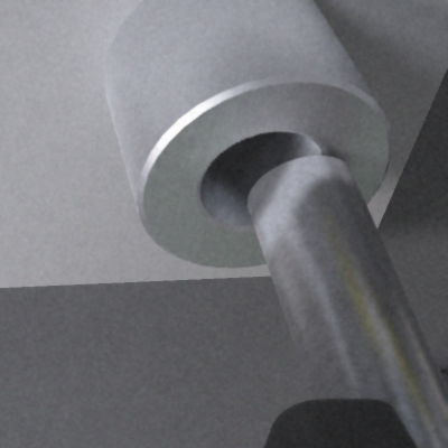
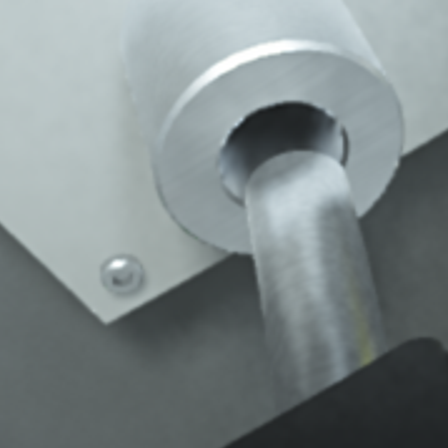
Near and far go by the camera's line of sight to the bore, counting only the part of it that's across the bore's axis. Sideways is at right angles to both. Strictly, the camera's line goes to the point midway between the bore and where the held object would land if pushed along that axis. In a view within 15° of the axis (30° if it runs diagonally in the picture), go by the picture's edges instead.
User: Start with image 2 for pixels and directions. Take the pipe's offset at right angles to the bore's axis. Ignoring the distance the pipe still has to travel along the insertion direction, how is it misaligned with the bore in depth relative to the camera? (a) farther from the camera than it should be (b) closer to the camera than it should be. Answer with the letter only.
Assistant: a
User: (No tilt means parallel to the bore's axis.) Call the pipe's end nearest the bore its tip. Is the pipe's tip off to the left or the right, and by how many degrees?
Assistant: The right, 6°
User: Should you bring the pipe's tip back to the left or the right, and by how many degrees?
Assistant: The left, 6°
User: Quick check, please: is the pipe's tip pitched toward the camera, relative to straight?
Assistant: Yes
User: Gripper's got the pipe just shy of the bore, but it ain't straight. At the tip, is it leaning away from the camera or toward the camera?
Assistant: Toward
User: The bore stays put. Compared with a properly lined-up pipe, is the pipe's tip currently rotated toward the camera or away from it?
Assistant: The tip is rotated 2° toward the camera.
